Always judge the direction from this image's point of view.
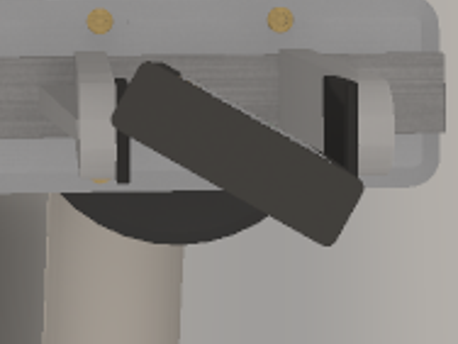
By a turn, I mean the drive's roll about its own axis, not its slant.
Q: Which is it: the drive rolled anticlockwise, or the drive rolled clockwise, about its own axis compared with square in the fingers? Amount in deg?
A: 30 degrees clockwise
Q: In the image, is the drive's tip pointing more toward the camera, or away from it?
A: Toward
